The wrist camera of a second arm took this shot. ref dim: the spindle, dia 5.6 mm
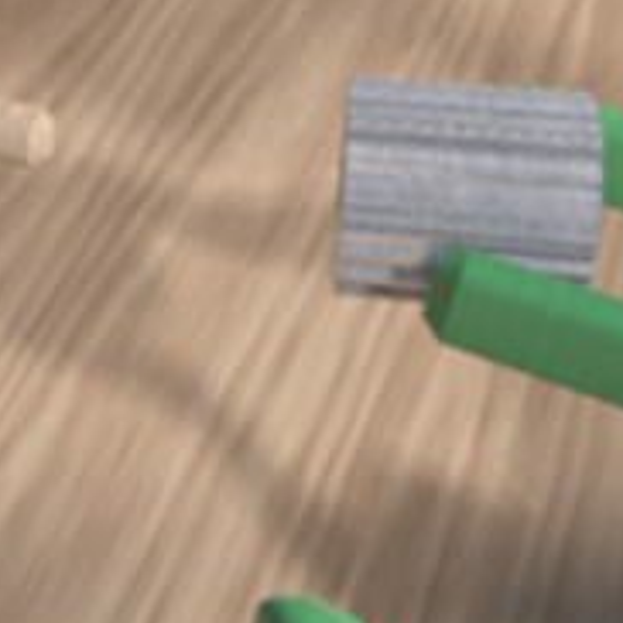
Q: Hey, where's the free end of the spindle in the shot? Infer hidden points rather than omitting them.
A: (50, 140)

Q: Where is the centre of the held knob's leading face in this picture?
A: (340, 185)

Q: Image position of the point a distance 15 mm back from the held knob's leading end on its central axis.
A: (525, 201)

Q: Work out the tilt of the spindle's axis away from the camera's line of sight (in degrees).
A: 79°

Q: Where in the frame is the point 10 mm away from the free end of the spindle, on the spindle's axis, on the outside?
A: (160, 165)

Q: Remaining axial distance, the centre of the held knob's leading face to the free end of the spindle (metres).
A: 0.0250 m

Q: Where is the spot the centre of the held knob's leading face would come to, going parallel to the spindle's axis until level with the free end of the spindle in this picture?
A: (61, 122)

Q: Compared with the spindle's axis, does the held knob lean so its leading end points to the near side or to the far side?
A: Near side

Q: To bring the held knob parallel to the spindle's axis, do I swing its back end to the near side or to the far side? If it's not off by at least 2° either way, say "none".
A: Near side

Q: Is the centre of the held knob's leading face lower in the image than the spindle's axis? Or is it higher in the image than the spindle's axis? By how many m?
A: Higher, 0.0018 m

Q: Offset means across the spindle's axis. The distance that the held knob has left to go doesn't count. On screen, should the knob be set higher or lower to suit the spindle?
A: lower
